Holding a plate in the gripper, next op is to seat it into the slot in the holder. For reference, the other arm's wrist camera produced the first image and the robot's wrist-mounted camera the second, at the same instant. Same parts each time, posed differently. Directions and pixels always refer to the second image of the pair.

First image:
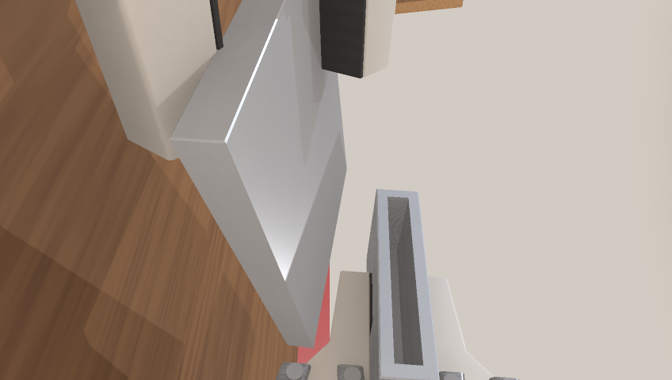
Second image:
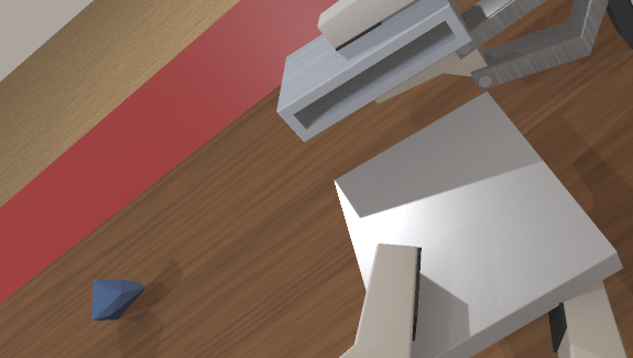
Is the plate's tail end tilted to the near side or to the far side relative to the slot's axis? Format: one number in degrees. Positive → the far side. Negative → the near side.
+2

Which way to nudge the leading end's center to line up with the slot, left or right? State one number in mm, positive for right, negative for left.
-9.6

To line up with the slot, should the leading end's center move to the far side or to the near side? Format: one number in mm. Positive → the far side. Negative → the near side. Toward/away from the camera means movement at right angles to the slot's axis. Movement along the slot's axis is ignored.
-21.4

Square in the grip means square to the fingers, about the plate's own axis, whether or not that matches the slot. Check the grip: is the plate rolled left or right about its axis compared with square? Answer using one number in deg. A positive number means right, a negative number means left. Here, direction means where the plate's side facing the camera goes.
-29
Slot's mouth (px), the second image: (373,77)

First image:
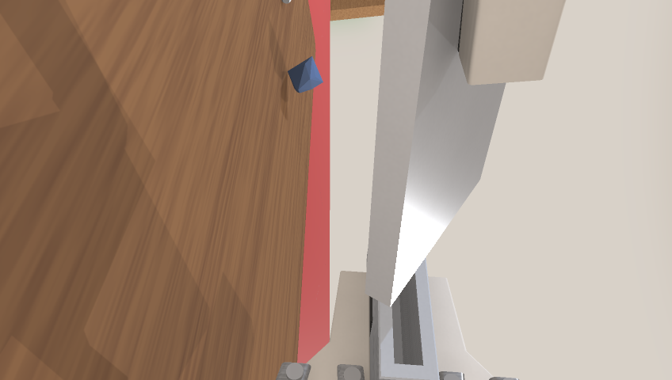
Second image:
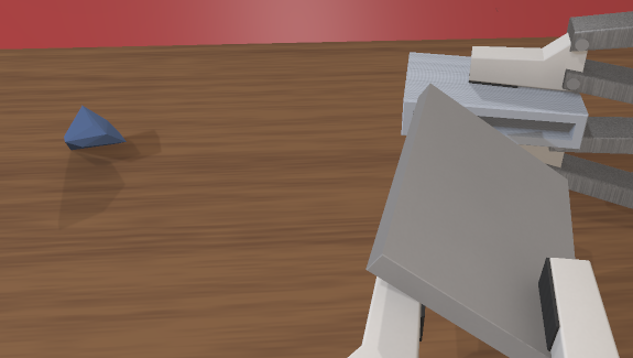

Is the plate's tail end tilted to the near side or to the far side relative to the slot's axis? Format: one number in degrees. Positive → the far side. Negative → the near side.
+1

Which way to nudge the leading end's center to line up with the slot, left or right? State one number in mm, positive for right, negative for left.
+0.1

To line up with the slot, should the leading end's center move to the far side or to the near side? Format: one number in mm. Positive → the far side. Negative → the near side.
+5.3

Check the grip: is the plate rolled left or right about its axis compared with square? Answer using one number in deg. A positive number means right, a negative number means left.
+31
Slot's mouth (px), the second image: (493,125)

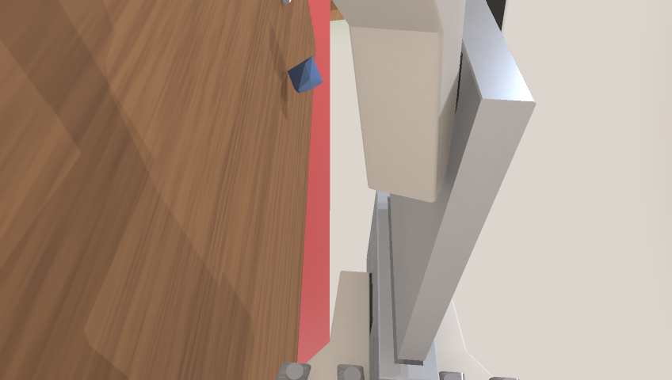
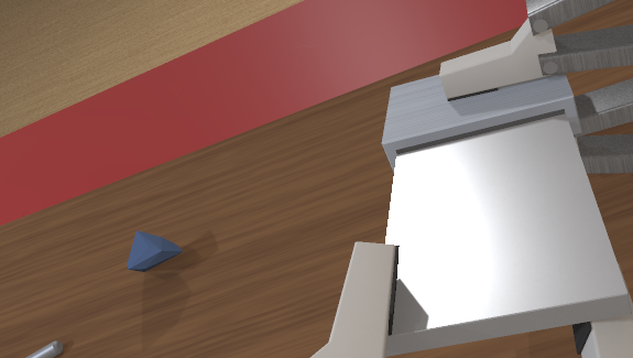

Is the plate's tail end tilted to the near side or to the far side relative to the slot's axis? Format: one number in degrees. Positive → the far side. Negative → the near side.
0

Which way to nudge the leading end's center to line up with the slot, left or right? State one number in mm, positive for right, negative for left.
-0.2

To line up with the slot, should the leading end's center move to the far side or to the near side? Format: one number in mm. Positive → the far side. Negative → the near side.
+0.2

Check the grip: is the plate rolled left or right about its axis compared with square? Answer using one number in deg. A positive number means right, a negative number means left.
-22
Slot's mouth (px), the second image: (480,138)

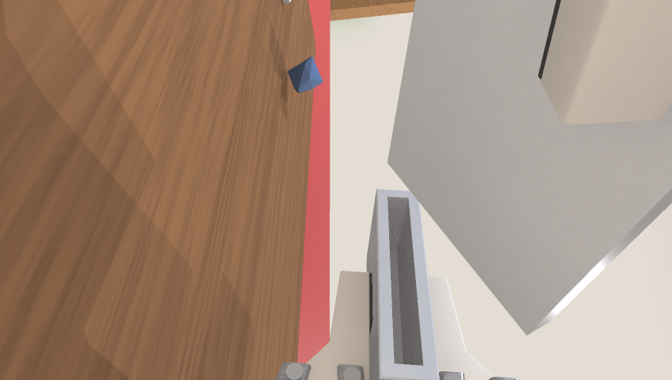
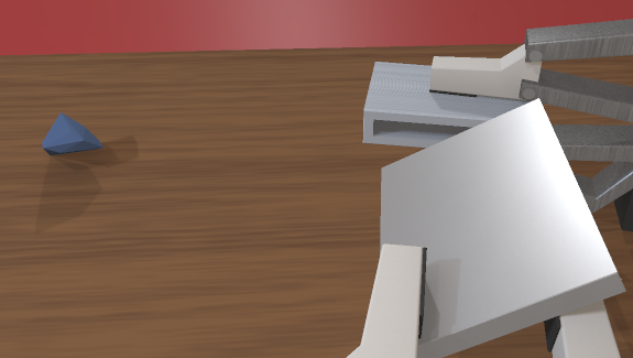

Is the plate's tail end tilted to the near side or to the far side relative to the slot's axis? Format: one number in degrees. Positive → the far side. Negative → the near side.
+1

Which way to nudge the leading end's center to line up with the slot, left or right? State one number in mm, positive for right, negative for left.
-3.7

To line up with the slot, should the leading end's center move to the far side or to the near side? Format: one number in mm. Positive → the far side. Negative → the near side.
+10.1

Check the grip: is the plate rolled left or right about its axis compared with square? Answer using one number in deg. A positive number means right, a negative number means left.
-31
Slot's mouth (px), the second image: (450,133)
